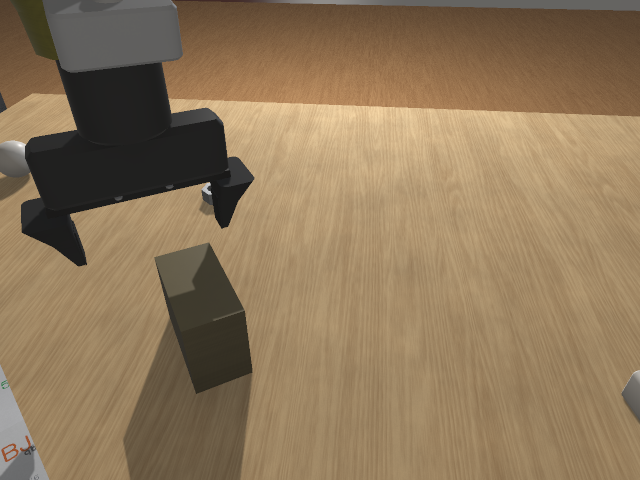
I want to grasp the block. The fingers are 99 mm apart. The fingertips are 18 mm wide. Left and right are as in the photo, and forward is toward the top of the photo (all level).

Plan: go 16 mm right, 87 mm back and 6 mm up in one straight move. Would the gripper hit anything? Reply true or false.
false
